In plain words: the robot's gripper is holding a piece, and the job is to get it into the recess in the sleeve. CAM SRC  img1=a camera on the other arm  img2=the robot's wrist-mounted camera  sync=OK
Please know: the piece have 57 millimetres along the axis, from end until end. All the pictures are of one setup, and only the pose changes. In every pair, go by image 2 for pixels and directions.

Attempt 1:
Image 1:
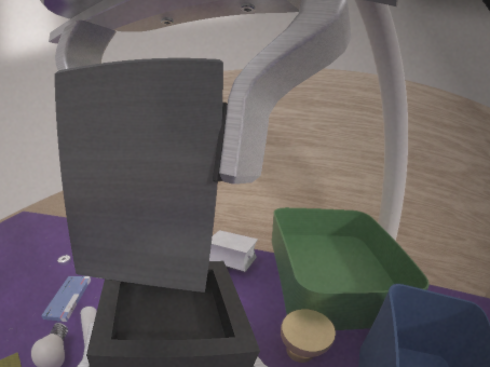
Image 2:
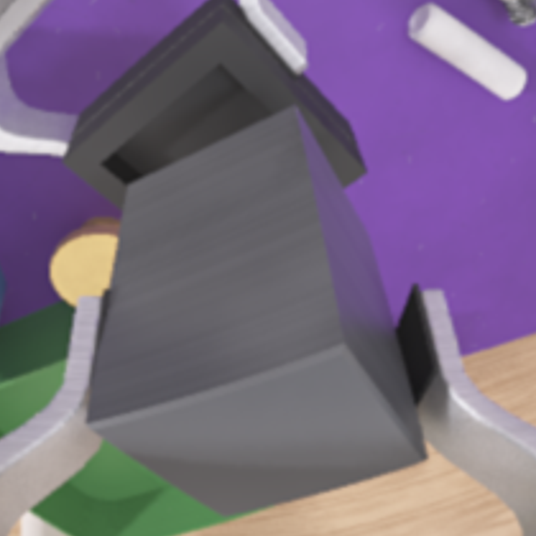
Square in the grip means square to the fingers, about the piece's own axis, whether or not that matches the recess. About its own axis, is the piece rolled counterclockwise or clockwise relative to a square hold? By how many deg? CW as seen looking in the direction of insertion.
30° counterclockwise

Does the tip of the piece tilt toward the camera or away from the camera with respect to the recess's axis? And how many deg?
0°

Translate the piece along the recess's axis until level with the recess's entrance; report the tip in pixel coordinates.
(250, 163)

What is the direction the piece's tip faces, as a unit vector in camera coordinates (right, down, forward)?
[-0.02, -0.51, 0.86]

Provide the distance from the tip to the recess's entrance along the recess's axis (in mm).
17.2

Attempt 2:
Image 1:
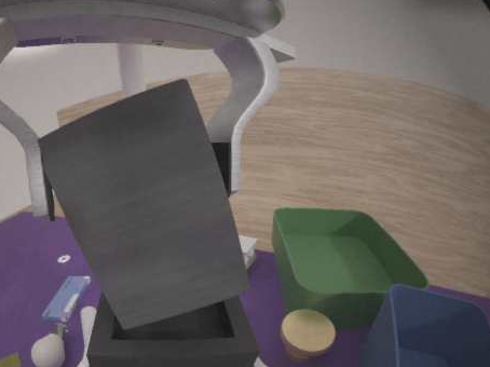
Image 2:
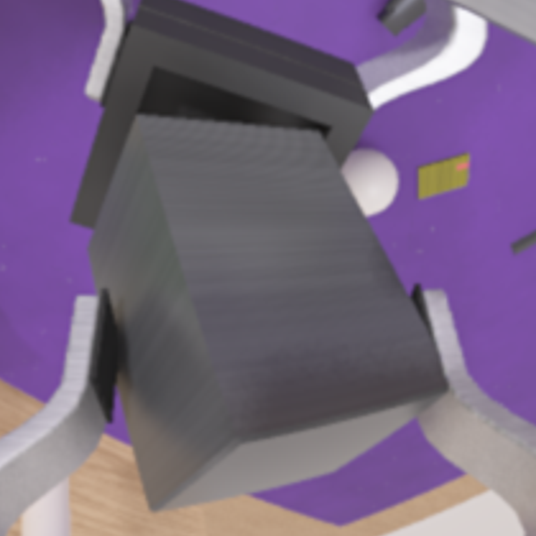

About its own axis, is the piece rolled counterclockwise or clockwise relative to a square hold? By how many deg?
23° clockwise

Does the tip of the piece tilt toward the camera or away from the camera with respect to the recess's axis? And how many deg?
14° toward

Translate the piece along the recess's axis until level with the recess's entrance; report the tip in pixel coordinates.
(199, 164)

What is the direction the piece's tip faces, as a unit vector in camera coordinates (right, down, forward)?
[-0.30, -0.68, 0.67]

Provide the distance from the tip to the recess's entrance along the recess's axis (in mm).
8.7

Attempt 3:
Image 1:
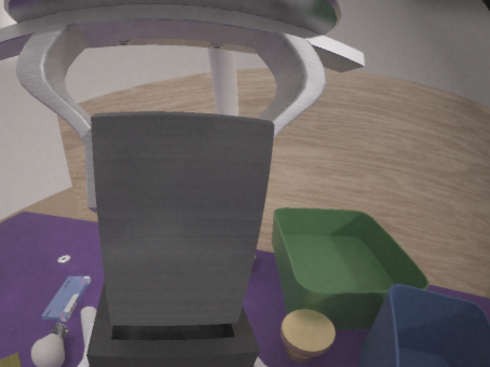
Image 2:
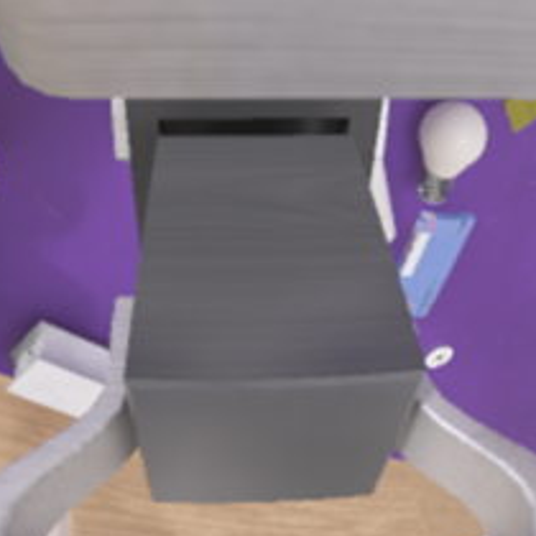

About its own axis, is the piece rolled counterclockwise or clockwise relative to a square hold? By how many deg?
0°

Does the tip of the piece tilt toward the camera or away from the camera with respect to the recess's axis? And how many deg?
0°

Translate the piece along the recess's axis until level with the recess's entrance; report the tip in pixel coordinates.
(252, 194)

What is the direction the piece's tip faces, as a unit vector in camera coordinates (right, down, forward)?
[-0.02, -0.51, 0.86]

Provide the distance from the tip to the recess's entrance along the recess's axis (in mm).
5.2
